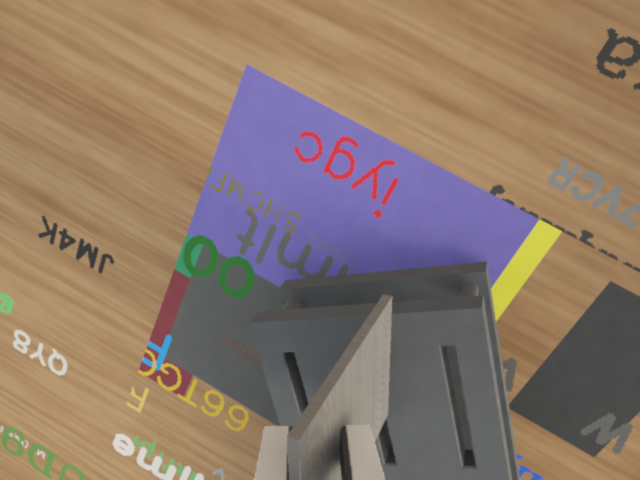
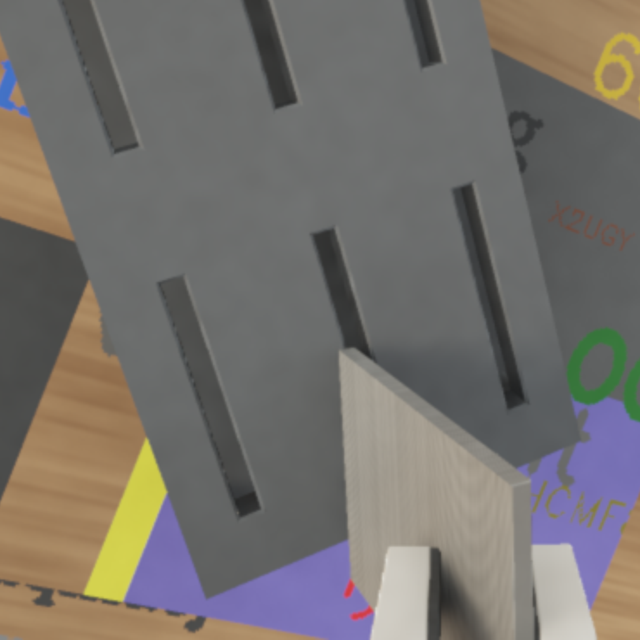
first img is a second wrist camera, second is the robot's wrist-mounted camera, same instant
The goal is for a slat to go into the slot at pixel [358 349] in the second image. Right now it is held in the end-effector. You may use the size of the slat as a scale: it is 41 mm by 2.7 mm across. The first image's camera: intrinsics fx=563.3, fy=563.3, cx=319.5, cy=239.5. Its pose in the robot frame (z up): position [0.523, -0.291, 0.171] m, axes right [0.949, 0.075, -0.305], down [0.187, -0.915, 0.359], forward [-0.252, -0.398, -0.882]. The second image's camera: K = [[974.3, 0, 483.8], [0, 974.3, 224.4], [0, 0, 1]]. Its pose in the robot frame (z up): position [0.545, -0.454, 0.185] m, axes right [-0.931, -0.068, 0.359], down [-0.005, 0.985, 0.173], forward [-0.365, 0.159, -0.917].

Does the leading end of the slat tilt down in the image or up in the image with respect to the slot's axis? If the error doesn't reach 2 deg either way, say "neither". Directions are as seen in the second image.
neither

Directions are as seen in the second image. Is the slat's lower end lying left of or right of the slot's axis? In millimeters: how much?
left, 1.8 mm

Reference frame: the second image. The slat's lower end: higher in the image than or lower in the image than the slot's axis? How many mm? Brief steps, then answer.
Leading end at (351, 464), slot at (358, 349)
Gap along the axis ≈ 0.8 mm
Pushed straight in, it lands at (350, 463)
Its miss has a component of 112.4 px down in the image
Scale that way ≈ 5.62 px/mm
Offset = 112.4 / 5.62 = 20.0 mm
So: lower, 20.0 mm

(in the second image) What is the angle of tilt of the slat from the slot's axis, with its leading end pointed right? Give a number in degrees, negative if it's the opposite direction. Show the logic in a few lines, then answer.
Leading end at (351, 464)
50 mm back along its center line: (485, 607)
If it were straight, that would be at (447, 627)
The difference has a component of 39.6 px right
At about 7.8 px/mm, that's 39.6 / 7.8 = 5.1 mm
Its back end leans asin(5.1 / 50) = 6° that way, so its leading end points left
So: -6

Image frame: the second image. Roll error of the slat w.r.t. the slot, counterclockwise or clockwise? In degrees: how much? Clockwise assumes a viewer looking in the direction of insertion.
clockwise, 13 deg

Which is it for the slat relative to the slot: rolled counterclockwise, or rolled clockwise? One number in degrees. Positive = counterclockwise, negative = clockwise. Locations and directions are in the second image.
-13
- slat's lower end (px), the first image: (385, 356)
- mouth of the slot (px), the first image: (377, 409)
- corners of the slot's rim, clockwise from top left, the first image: (357, 350), (369, 349), (395, 464), (384, 464)
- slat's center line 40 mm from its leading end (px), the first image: (334, 449)
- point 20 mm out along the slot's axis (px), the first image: (361, 454)
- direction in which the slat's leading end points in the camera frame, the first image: [0.40, -0.37, 0.84]
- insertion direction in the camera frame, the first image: [0.30, -0.36, 0.88]
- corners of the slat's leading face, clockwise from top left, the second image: (338, 349), (353, 347), (364, 574), (350, 578)
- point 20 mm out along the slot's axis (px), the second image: (390, 388)
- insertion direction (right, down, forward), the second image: [-0.36, -0.17, 0.92]
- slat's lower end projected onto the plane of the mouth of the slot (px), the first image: (386, 355)

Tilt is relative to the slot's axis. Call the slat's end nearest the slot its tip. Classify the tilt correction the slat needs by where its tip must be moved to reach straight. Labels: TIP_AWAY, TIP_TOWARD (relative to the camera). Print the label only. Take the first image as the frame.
TIP_AWAY
